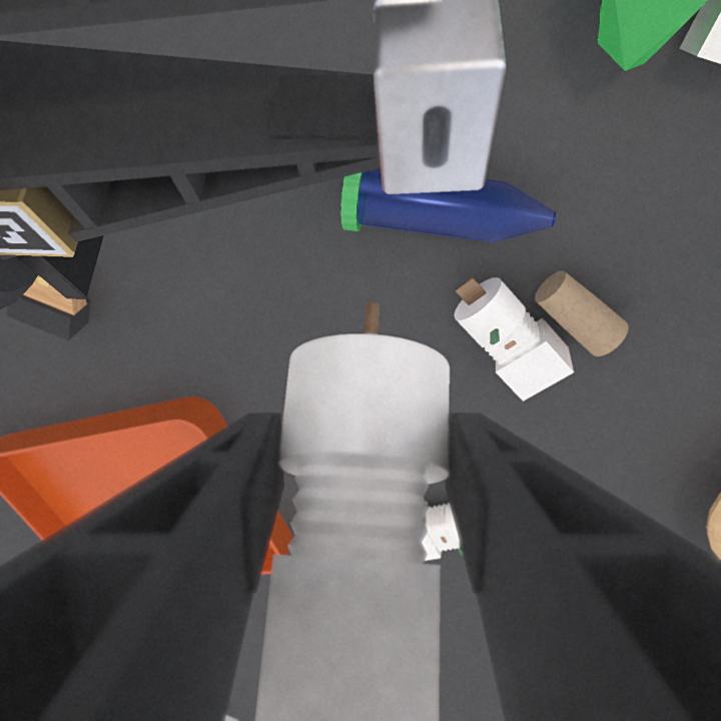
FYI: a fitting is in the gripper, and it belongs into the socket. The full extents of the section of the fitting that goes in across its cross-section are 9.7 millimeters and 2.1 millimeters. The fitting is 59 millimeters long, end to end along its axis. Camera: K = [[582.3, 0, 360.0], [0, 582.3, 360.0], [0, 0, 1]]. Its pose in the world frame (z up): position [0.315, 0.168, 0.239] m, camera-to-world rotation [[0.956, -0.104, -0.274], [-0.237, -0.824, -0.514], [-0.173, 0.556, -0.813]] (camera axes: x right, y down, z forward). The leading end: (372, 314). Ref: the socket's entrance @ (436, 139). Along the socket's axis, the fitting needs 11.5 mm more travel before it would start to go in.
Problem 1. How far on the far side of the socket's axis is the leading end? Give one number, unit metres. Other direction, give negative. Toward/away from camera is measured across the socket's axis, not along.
0.027
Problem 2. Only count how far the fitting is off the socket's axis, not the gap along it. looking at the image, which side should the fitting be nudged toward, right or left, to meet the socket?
right
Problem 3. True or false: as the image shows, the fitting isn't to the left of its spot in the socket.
False
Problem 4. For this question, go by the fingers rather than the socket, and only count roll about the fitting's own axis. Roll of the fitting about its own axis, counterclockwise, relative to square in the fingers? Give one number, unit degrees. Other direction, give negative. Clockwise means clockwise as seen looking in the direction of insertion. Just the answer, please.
0
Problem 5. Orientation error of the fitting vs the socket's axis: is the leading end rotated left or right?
Right
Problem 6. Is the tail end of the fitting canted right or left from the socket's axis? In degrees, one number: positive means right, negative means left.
-3
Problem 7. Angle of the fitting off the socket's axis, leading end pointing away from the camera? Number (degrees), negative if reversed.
1
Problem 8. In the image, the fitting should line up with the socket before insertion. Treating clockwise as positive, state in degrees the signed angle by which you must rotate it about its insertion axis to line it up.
-4°
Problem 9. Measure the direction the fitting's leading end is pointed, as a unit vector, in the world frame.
[0.05, 0.56, -0.83]
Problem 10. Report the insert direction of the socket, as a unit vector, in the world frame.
[0.00, 0.58, -0.81]
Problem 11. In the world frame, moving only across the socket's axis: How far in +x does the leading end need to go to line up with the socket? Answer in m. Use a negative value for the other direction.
0.015
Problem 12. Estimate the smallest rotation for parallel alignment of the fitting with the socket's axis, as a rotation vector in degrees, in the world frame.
[1, 2, 2]
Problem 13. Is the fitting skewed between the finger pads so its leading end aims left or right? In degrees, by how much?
Right, 3°
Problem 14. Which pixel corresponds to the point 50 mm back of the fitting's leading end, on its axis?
(352, 652)
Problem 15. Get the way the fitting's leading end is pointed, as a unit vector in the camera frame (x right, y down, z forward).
[0.06, -0.93, 0.37]
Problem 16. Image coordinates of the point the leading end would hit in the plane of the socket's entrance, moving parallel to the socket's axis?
(371, 254)
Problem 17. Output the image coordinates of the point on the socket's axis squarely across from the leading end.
(440, 214)
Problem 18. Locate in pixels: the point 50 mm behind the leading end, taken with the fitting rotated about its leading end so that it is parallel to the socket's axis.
(374, 652)
